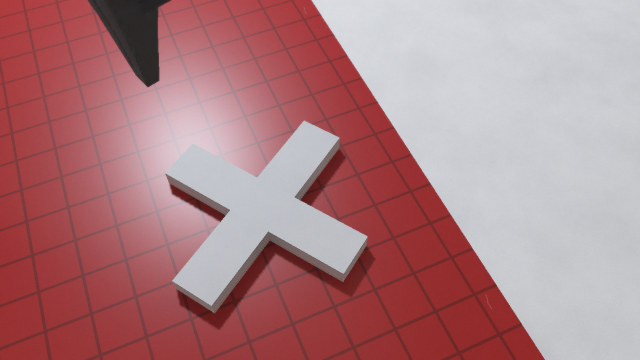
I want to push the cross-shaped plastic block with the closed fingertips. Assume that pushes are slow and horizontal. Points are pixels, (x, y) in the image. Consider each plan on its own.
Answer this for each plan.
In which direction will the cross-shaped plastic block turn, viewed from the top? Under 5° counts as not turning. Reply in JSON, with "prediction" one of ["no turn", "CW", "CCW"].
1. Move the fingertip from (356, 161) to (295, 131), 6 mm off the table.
{"prediction": "CCW"}
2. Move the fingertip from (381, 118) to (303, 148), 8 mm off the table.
{"prediction": "CCW"}
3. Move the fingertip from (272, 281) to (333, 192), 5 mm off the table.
{"prediction": "CCW"}
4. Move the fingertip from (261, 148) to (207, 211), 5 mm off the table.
{"prediction": "CCW"}
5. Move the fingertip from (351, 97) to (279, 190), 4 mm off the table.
{"prediction": "no turn"}
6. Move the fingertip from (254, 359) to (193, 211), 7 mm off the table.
{"prediction": "CW"}
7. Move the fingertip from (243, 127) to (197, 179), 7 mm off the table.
{"prediction": "CCW"}
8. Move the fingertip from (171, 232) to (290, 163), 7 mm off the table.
{"prediction": "CW"}
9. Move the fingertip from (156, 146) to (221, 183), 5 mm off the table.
{"prediction": "no turn"}
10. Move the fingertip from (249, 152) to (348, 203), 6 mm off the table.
{"prediction": "CW"}
